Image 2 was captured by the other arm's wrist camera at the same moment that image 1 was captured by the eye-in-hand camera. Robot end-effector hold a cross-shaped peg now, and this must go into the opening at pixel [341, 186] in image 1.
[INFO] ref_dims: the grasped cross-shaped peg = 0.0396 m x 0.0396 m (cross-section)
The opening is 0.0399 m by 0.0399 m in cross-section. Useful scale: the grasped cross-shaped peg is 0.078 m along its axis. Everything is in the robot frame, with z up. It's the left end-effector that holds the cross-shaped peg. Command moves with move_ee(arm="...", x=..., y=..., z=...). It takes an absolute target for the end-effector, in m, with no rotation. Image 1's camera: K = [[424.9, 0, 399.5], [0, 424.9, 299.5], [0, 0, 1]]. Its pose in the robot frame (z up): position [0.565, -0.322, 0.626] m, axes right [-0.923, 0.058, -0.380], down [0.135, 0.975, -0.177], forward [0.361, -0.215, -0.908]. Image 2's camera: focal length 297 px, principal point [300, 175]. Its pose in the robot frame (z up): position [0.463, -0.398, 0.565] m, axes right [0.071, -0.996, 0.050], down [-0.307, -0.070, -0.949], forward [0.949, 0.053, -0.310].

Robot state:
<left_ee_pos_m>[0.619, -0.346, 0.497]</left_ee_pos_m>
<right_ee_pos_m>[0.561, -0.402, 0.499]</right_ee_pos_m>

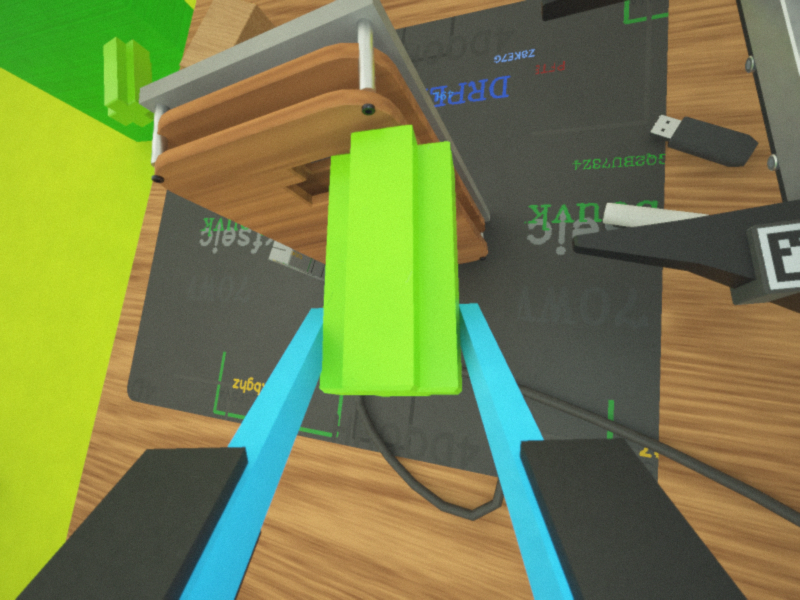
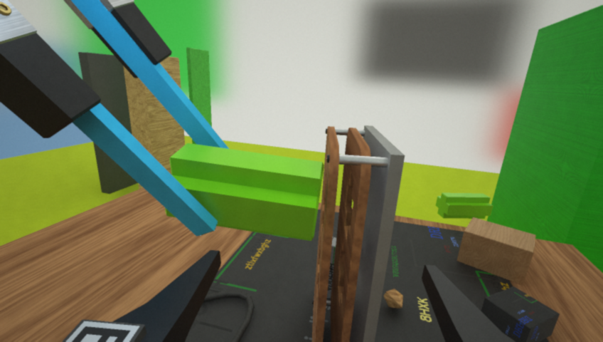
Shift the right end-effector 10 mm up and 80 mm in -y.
move_ee(arm="right", x=0.561, y=-0.482, z=0.509)
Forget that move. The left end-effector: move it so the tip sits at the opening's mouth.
move_ee(arm="left", x=0.648, y=-0.350, z=0.485)
